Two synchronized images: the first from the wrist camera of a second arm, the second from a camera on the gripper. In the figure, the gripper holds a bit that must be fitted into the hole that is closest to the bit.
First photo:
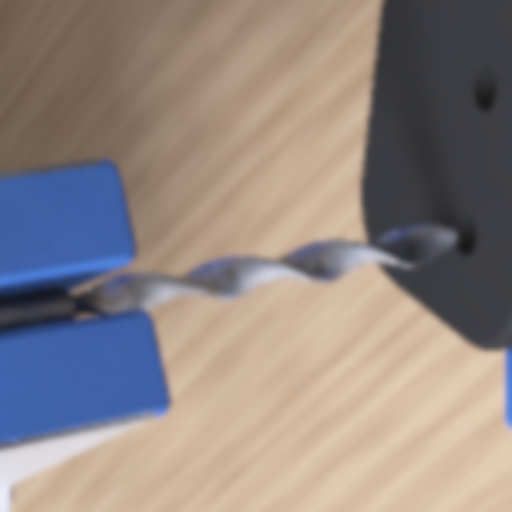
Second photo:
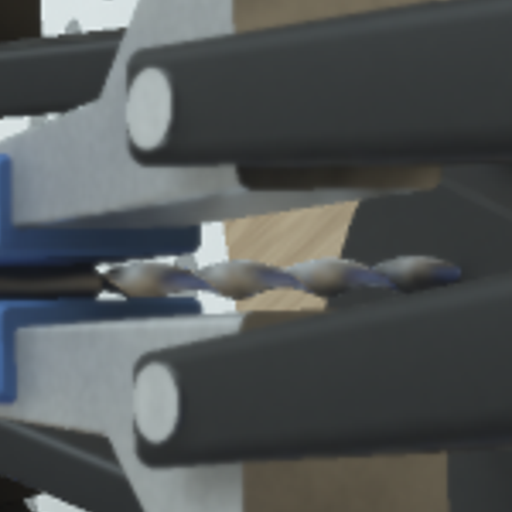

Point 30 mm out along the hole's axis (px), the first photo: [76, 245]
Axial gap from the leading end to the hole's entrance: 0.3 mm
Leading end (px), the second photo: [447, 275]
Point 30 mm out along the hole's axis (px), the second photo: [128, 338]
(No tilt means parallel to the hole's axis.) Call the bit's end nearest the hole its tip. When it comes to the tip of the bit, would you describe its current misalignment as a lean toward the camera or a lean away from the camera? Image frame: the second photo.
Toward
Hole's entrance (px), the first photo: [465, 233]
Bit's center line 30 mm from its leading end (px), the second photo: [111, 283]
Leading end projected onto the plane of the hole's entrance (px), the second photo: [450, 275]
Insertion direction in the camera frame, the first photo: [0.95, -0.02, 0.32]
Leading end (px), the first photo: [446, 240]
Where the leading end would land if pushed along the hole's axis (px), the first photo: [450, 240]
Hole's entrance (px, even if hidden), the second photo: [424, 277]
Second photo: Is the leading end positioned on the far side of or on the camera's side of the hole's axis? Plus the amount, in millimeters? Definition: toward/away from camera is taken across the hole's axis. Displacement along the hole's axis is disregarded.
Camera's side, 2.5 mm
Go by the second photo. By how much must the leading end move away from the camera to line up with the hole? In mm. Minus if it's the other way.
2.5
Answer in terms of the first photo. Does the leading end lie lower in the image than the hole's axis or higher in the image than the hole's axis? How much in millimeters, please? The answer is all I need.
Lower, 0.5 mm
